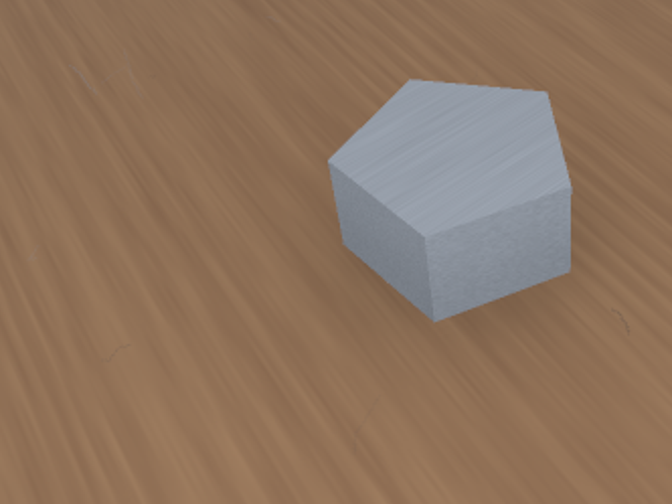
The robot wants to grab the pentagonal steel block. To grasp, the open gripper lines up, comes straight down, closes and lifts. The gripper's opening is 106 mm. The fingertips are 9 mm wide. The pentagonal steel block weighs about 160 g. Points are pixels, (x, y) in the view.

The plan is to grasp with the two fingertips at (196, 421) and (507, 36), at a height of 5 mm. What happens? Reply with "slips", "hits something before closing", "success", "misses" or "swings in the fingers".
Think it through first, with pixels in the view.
Way in: clear.
The fingers overlap it by 14 mm from their tips.
Width at the pads: 28 mm
Once gripped, the pads press on it about 20° from head-on.
Weight: about 160 g
Center of mass: (459, 190), 16 mm horizontally from the middle of where it's gripped
The pads can hold that.
Answer: success
